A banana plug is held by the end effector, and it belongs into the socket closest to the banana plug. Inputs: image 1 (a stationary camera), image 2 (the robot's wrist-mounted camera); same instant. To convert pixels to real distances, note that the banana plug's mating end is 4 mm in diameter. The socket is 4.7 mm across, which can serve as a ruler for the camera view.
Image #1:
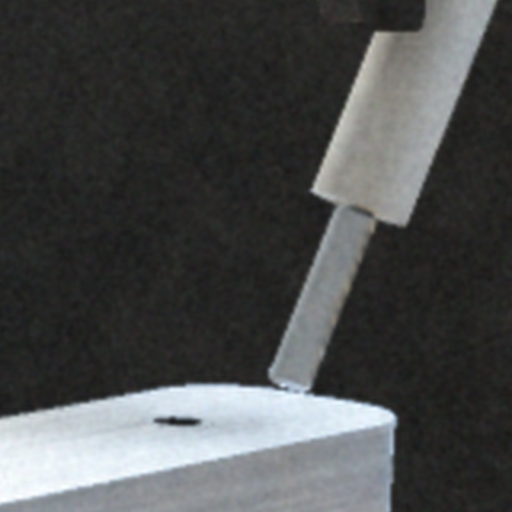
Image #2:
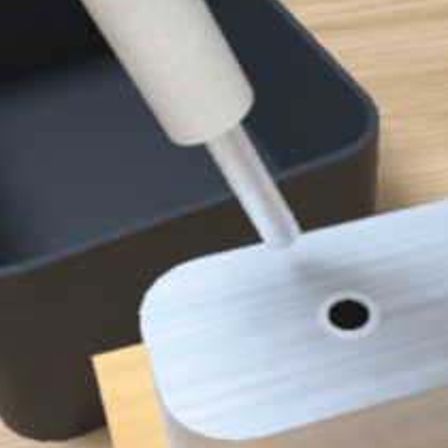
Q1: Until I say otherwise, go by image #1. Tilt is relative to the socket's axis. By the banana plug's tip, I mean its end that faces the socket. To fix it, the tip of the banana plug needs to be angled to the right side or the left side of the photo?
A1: It needs to be angled to the right side.
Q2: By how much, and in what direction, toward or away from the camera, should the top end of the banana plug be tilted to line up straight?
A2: 11.4° toward the camera
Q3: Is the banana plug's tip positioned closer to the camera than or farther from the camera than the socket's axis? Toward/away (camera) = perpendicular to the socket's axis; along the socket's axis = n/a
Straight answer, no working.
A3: Closer
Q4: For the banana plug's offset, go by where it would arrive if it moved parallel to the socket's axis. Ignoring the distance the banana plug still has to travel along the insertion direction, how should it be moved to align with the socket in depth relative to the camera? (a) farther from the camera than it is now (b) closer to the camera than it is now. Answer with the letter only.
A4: a
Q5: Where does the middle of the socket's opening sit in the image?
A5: [177, 421]
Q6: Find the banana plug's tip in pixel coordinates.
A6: [286, 387]
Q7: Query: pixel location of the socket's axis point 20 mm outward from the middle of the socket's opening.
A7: [187, 212]
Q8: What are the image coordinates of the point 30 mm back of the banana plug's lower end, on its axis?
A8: [407, 87]
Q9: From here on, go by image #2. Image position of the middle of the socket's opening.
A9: [348, 314]
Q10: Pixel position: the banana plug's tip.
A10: [285, 239]
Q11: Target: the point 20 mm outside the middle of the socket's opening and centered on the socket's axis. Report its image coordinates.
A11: [351, 172]
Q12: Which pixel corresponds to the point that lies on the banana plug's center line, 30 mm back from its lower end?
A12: [148, 7]
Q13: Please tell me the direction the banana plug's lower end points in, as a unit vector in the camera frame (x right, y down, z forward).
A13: [0.37, 0.63, 0.68]
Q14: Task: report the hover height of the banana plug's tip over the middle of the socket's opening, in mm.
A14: 4 mm
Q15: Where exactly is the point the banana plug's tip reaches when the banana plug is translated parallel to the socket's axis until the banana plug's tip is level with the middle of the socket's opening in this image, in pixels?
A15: [286, 265]
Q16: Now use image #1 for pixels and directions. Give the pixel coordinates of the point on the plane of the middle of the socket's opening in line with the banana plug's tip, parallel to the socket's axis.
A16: [284, 430]
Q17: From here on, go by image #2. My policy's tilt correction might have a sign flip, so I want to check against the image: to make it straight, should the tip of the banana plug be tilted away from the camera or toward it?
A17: The tip should be tilted away from the camera.
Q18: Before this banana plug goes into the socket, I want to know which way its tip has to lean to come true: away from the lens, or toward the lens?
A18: Away from the lens
